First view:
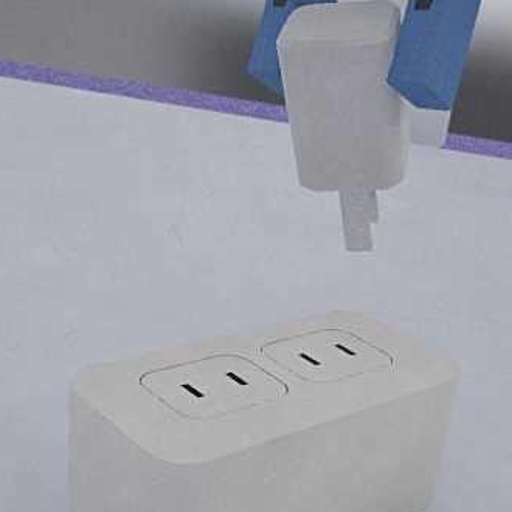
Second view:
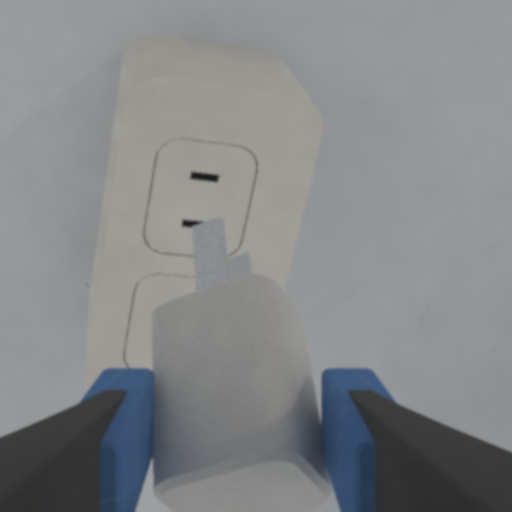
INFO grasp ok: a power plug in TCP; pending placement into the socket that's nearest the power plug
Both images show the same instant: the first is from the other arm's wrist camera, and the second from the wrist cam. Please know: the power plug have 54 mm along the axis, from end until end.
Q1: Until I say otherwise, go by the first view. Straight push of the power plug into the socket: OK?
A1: No. Tilt the power plug's rear end 14 degrees right and 17 degrees farther from the camera, pivoting on its tip. Twist it 38 degrees clockwise, as seen from its rear end. Move the power plug 4 mm left and 4 mm closer to the camera. Then guide it straight in.
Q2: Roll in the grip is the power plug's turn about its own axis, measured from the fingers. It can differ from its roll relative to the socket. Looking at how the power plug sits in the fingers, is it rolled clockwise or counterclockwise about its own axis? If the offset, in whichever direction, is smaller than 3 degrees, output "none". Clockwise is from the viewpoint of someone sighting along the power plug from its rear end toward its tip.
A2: Counterclockwise
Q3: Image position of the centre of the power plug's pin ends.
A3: x=363, y=236
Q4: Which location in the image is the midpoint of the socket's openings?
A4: x=327, y=354
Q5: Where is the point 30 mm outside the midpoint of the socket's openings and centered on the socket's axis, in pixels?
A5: x=344, y=244
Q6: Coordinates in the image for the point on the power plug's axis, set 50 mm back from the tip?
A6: x=340, y=37
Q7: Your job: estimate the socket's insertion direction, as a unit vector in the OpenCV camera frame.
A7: [-0.14, 0.89, 0.44]
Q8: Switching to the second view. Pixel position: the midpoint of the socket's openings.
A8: x=200, y=201
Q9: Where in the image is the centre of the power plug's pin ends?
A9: x=221, y=240
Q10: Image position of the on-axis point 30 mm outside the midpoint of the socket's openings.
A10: x=214, y=261
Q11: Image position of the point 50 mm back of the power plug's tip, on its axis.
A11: x=242, y=476
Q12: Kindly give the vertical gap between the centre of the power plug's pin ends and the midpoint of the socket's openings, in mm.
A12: 32 mm
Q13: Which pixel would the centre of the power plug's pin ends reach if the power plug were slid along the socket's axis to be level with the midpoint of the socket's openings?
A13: x=205, y=178
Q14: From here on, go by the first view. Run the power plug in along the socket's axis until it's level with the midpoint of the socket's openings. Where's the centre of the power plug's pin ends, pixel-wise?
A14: x=344, y=350
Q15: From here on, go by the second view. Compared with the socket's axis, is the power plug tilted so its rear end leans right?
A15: No
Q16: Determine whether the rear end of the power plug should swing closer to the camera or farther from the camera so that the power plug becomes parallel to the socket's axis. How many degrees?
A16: Closer, 20 degrees
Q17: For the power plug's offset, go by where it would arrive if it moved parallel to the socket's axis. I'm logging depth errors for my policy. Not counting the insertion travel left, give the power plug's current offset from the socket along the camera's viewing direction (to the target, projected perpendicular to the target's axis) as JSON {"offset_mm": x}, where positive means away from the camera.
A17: {"offset_mm": -5}
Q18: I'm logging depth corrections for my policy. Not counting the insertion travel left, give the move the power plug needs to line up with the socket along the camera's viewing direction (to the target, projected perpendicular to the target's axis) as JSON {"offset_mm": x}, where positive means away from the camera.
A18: {"offset_mm": 5}
